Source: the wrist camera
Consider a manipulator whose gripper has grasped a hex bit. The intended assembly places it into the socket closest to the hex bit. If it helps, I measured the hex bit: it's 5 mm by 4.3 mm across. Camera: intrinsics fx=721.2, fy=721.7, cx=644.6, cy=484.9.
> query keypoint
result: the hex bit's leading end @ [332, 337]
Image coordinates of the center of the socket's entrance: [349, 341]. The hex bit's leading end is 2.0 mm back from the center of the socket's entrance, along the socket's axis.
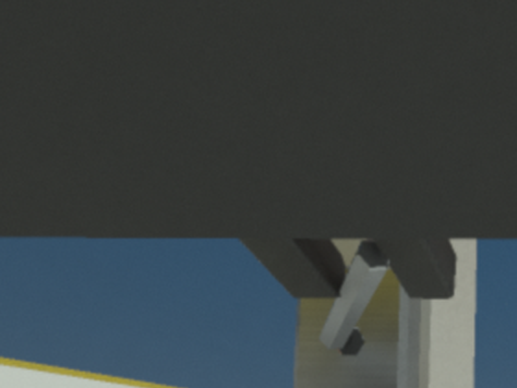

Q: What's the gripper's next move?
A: Swing the hex bit's back end 30° to the left, pivoting on its tip. Roll it 15° clockwise, as seen from its back end. Move the hex bit 2.4 mm to the right. Then guide it straight in.
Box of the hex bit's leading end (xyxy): [319, 326, 345, 349]
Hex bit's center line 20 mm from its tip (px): [348, 306]
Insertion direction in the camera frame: [-0.01, 0.09, 1.00]
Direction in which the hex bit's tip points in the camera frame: [-0.50, 0.09, 0.86]
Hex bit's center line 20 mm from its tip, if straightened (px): [281, 302]
